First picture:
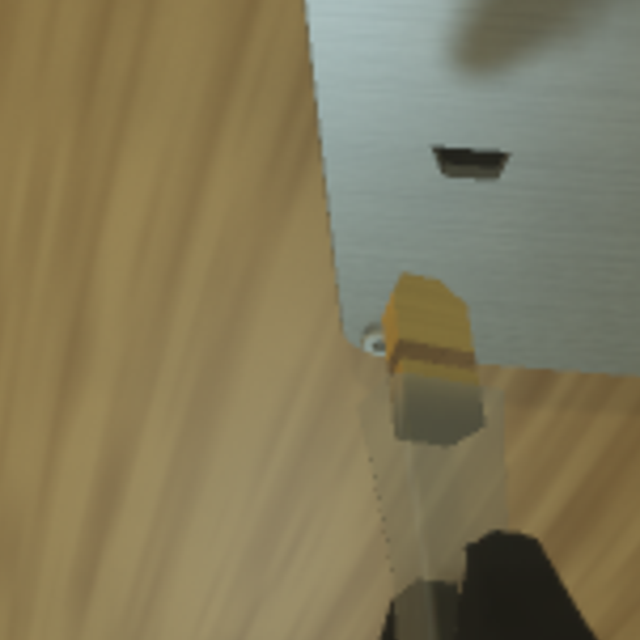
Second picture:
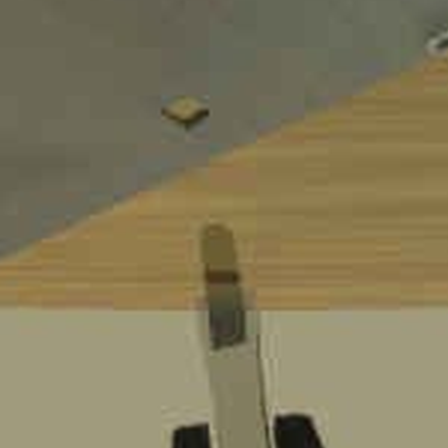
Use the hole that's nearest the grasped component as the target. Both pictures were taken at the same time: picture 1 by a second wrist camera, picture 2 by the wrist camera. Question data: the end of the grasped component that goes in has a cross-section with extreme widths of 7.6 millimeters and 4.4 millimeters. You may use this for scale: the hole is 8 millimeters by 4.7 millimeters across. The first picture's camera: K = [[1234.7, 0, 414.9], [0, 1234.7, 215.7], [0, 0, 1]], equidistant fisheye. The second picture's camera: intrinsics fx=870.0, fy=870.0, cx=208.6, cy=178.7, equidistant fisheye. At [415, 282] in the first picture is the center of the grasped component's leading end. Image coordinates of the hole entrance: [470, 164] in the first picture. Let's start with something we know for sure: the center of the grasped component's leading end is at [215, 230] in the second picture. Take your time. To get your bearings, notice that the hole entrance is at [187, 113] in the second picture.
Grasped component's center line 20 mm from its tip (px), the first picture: [440, 480]
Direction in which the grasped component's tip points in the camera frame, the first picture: [-0.11, -0.80, 0.60]
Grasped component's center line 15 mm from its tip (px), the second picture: [228, 332]
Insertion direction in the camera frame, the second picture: [-0.21, -0.88, 0.43]
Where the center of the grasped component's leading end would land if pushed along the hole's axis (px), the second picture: [190, 128]
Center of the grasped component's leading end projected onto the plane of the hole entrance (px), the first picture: [432, 150]
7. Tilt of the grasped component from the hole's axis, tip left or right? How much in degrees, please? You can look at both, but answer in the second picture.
5 degrees right
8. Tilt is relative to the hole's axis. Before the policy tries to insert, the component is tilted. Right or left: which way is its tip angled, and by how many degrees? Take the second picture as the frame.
Right, 5 degrees
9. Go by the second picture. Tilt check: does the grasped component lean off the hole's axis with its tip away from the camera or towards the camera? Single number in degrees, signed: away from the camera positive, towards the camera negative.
11
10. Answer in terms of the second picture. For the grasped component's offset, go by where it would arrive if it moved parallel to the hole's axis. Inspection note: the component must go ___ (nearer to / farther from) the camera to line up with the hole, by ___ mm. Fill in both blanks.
Nearer to, 4.2 mm
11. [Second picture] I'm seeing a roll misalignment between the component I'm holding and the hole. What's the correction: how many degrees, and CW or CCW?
29° CCW
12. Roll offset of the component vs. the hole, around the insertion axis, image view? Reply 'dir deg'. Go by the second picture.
cw 29
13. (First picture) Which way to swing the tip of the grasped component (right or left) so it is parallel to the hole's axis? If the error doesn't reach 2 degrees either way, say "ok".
Right
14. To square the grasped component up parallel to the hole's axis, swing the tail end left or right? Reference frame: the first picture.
Left
